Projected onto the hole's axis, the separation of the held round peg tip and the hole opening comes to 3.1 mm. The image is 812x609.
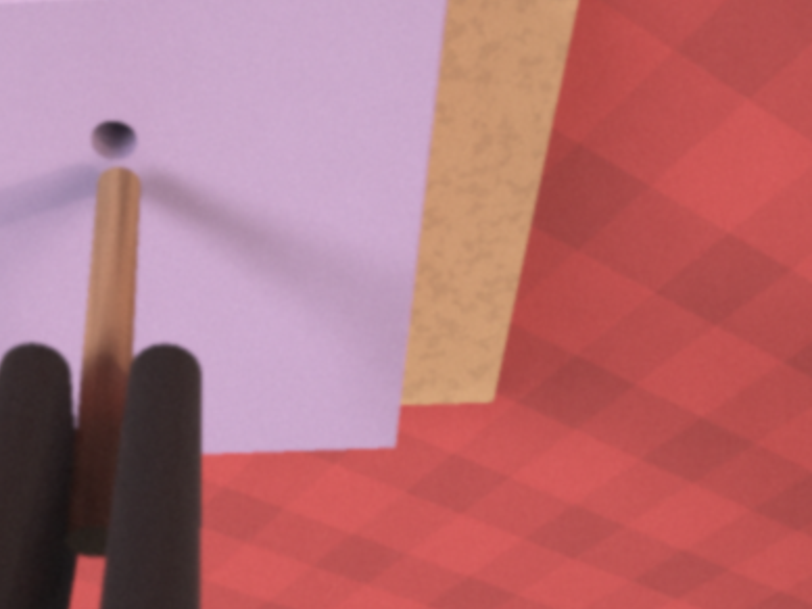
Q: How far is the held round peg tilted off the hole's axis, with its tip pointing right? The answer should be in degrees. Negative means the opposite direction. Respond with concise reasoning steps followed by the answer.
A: Tip at [119, 184]
30 mm back along its center line: [105, 388]
If it were straight, that would be at [100, 383]
The difference has a component of 6.1 px right
At about 10.91 px/mm, that's 6.1 / 10.91 = 0.6 mm
Its tail end leans asin(0.6 / 30) = 1° that way, so its tip points left
So: -1
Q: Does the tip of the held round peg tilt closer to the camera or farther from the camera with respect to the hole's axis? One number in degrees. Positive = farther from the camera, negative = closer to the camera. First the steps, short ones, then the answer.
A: Tip at [119, 184]
30 mm back along its center line: [105, 388]
If it were straight, that would be at [100, 383]
The difference has a component of 5.0 px farther from the camera
At about 7.25 px/mm, that's 5.0 / 7.25 = 0.7 mm
Its tail end leans asin(0.7 / 30) = 1° that way, so its tip points closer to the camera
So: -1
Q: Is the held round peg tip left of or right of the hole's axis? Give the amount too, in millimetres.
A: Right, 1.1 mm
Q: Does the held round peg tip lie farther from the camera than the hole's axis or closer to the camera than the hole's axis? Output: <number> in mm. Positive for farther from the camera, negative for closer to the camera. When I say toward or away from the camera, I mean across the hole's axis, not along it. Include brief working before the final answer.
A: Tip at [119, 184], hole at [114, 140]
Gap along the axis ≈ 3.1 mm
Pushed straight in, it lands at [120, 167]
Its miss has a component of 26.5 px farther from the camera
Scale that way ≈ 7.33 px/mm
Offset = 26.5 / 7.33 = 3.6 mm
So: +3.6
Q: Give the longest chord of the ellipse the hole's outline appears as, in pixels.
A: 47 px
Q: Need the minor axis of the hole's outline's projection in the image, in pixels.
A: 39 px
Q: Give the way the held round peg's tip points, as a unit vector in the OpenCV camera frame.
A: [-0.01, -0.73, 0.68]
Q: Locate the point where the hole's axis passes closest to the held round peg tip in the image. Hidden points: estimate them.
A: [112, 156]
